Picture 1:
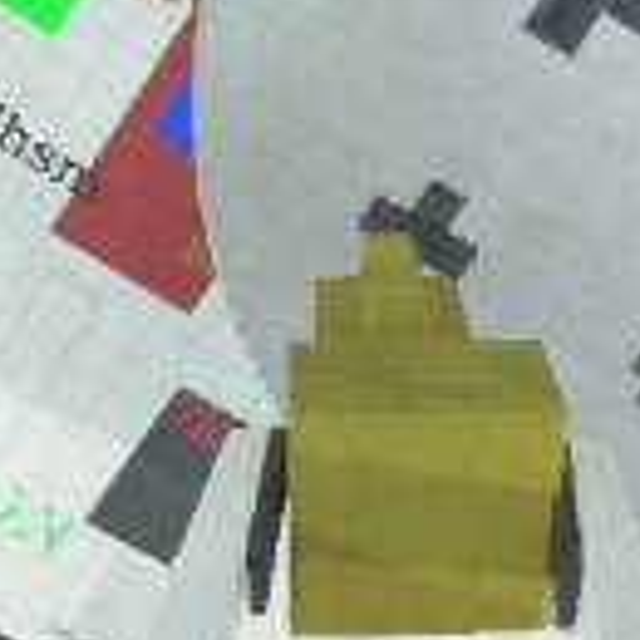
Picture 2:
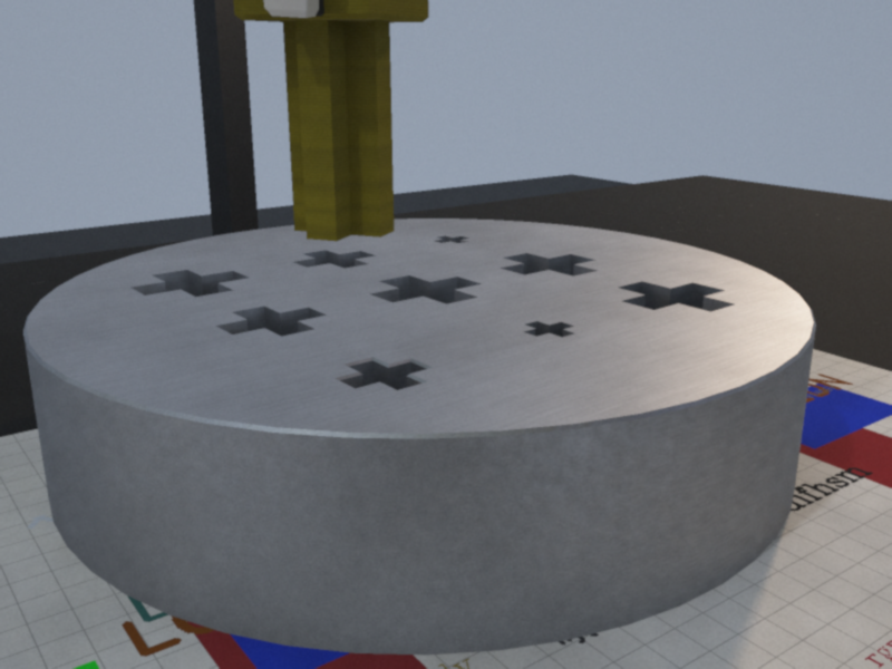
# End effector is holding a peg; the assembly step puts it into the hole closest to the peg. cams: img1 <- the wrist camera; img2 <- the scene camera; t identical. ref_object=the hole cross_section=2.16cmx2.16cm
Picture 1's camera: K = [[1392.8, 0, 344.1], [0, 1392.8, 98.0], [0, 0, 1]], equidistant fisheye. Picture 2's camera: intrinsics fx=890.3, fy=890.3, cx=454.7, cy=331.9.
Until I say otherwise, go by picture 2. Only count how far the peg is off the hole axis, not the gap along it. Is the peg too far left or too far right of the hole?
left

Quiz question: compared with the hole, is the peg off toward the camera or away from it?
Toward it

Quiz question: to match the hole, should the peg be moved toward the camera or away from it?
Away from it

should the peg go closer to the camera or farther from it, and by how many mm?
farther from the camera, 5.9 mm
